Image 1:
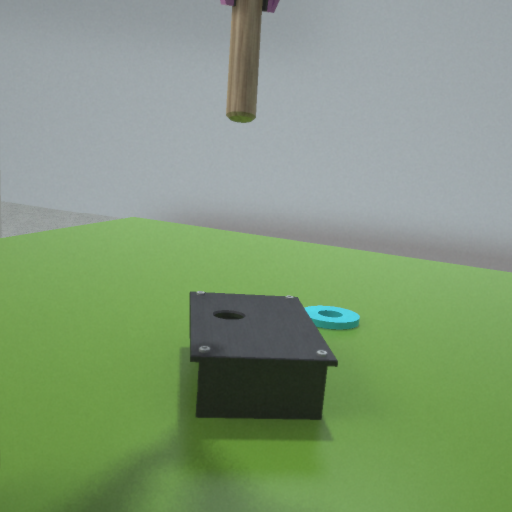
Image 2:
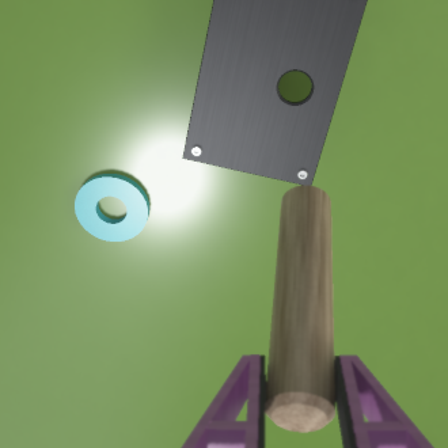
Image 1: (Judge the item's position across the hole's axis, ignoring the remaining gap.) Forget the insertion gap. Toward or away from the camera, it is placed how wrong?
Too far away from the camera

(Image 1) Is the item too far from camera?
Yes

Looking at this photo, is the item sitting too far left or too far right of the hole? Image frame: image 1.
It's sitting too far left.

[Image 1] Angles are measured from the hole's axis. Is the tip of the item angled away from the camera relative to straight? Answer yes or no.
no
